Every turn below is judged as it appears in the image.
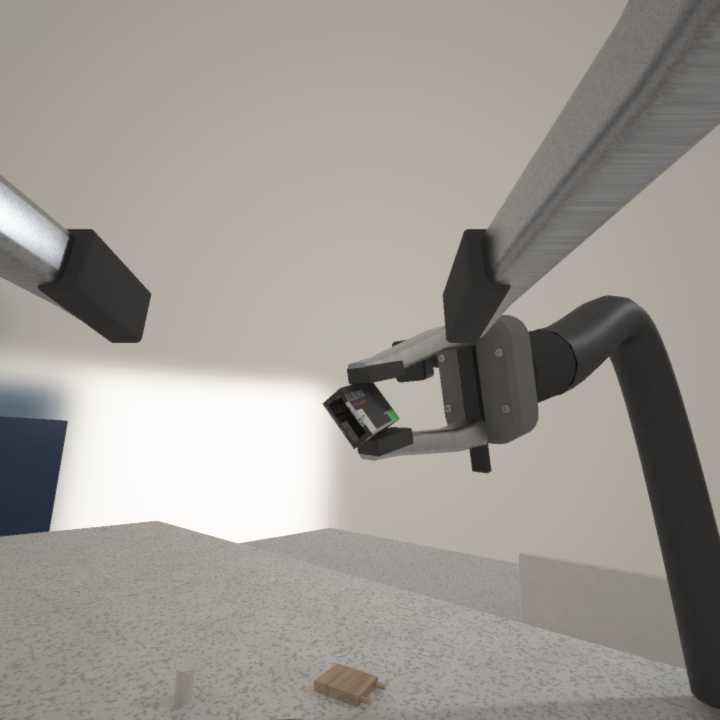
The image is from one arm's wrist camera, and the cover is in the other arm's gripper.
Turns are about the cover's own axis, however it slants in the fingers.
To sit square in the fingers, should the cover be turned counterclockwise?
No

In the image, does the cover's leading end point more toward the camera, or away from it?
Toward
